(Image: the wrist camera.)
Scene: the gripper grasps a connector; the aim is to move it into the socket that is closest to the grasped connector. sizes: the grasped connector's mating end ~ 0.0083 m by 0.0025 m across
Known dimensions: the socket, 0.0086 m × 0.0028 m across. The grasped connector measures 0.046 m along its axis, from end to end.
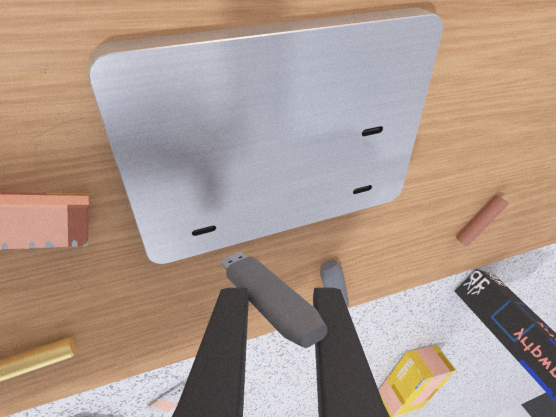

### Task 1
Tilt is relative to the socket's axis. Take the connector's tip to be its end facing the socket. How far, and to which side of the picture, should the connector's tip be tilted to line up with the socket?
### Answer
14° to the right
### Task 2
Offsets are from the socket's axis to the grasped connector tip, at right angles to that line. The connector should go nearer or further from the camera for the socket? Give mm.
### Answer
Nearer, 3.5 mm.
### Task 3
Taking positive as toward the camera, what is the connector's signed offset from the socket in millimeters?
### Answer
-3.5 mm
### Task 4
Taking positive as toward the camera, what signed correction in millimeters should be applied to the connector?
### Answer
+3.5 mm
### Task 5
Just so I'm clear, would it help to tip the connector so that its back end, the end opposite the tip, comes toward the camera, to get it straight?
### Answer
No
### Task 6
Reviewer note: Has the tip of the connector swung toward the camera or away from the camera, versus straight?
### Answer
The tip has swung 15° away from the camera.
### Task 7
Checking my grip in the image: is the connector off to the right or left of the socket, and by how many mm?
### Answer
Right, 5.2 mm
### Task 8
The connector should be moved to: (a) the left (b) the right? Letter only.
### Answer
a
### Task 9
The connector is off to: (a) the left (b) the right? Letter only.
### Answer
b
